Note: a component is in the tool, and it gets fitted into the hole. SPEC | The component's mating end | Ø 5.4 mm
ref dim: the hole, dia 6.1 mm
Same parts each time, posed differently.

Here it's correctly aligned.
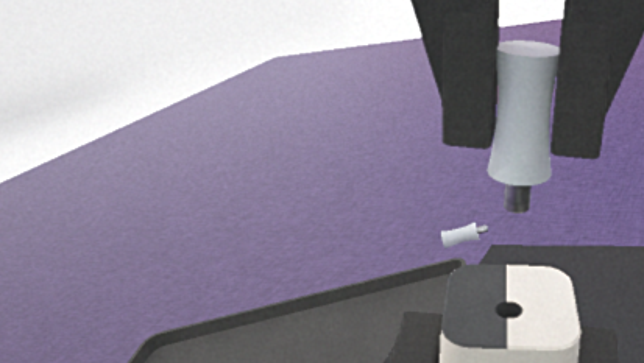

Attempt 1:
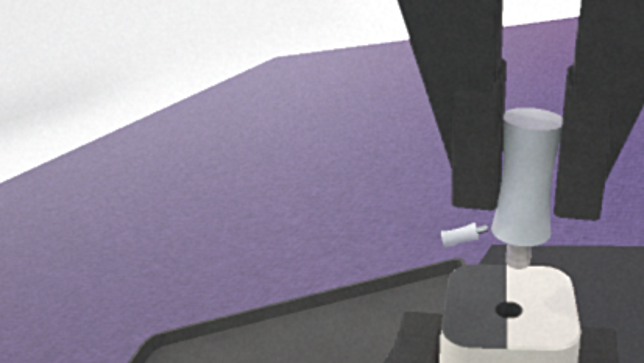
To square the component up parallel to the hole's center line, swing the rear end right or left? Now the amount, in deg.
left, 2°
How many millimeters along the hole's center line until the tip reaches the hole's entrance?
9.2 mm

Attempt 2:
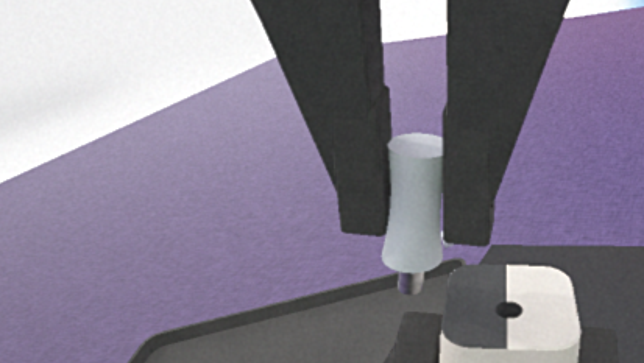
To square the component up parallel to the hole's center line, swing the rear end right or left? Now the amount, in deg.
left, 2°
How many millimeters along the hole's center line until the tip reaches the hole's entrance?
2.3 mm

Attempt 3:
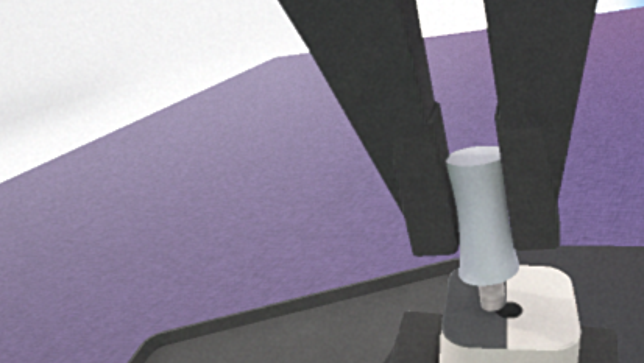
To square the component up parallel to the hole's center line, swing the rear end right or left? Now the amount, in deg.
right, 10°
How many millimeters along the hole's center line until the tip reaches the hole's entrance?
1.2 mm

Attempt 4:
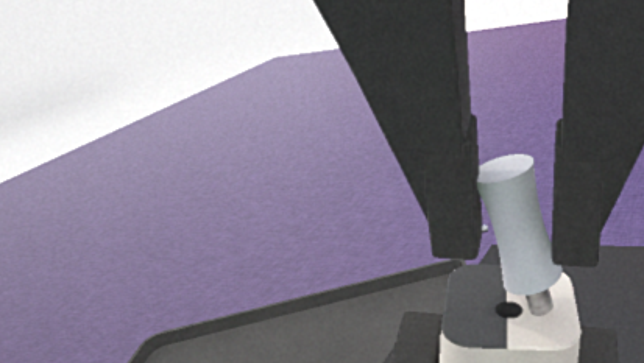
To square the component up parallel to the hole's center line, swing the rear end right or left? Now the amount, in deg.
right, 18°
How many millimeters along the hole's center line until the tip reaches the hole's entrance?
0.9 mm

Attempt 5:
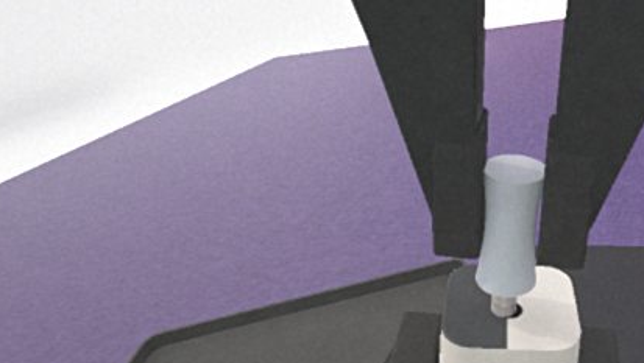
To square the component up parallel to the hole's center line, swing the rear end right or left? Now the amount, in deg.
0°
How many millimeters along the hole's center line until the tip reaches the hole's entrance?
0.5 mm

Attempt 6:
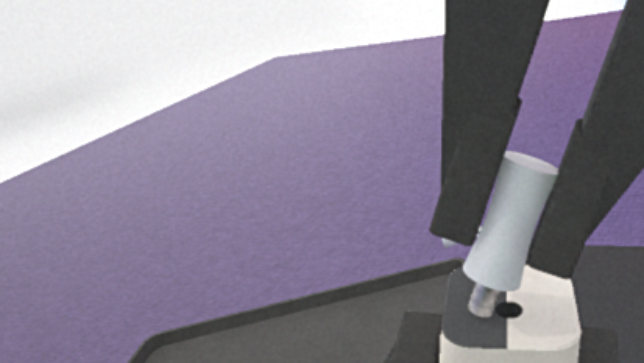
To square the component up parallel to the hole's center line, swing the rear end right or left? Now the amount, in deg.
left, 15°
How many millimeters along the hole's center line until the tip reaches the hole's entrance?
1.2 mm

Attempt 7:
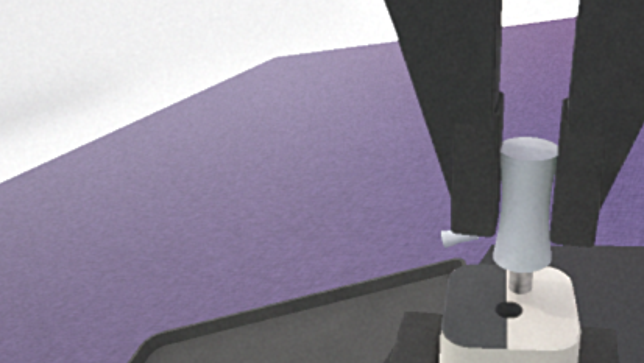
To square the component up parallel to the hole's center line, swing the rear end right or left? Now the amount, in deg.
right, 1°
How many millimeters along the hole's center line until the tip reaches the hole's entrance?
1.9 mm
